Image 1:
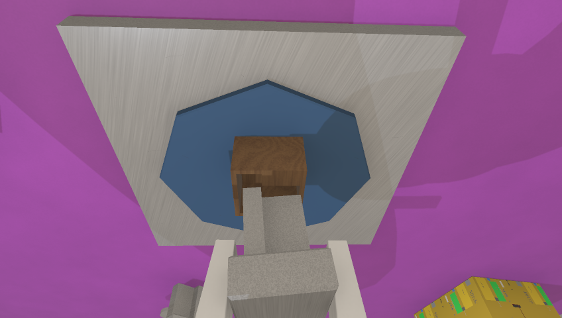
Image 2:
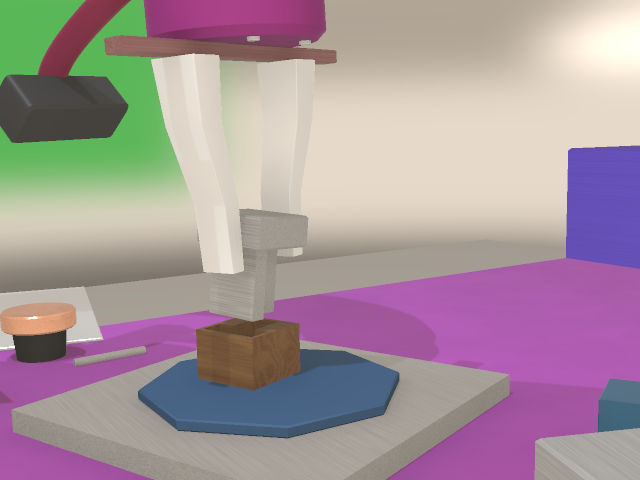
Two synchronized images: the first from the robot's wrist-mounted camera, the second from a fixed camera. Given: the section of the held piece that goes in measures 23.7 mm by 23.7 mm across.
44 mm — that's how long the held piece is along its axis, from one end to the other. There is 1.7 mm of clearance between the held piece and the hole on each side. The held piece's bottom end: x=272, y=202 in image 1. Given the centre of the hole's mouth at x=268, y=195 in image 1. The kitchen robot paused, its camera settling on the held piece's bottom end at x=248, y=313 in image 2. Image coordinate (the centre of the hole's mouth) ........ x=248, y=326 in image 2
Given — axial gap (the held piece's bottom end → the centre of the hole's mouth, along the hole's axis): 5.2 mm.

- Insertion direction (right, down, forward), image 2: [0.02, 0.99, 0.14]
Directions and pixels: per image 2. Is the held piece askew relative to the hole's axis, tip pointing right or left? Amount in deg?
5.3° left
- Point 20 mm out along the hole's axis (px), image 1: x=268, y=234
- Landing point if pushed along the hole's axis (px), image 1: x=272, y=193
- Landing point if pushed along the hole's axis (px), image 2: x=248, y=325
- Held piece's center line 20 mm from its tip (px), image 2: x=251, y=267
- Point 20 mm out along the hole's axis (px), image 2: x=246, y=280
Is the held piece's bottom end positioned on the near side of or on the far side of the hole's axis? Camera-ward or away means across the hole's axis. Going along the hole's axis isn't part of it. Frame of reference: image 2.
Far side
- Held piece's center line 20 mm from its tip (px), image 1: x=276, y=246
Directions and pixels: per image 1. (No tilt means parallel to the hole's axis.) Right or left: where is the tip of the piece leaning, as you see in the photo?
left
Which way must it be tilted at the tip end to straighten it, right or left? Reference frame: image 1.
right
